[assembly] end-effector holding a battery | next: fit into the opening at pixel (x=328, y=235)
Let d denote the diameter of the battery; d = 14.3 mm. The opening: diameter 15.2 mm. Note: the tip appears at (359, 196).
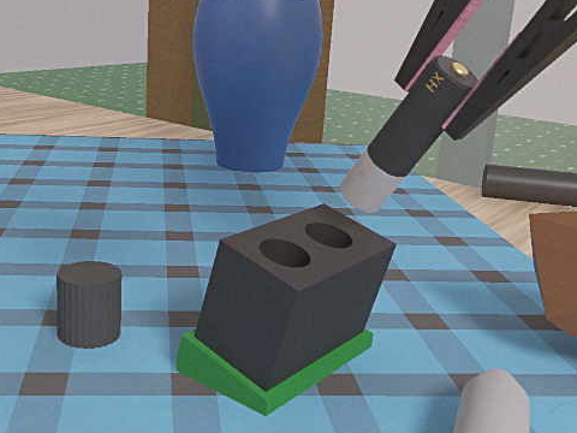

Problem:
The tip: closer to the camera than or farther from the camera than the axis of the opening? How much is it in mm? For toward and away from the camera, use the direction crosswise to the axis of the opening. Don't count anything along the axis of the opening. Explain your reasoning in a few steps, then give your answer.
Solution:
Tip at (359, 196), opening at (328, 235)
Gap along the axis ≈ 11.7 mm
Pushed straight in, it lands at (348, 228)
Its miss has a component of 12.0 px farther from the camera
Scale that way ≈ 1.35 px/mm
Offset = 12.0 / 1.35 = 8.9 mm
Answer: farther, 8.9 mm
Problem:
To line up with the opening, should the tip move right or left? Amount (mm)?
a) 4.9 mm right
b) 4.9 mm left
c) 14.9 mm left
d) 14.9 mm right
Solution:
b
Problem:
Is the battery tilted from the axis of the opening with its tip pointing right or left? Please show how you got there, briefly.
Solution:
Tip at (359, 196)
50 mm back along its center line: (457, 71)
If it were straight, that would be at (413, 40)
The difference has a component of 51.0 px right
At about 3.73 px/mm, that's 51.0 / 3.73 = 13.7 mm
Its tail end leans asin(13.7 / 50) = 16° that way, so its tip points left
Answer: left
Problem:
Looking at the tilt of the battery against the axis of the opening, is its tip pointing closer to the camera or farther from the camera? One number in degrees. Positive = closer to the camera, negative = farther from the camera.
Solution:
-12
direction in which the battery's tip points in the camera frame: [-0.41, 0.68, 0.61]
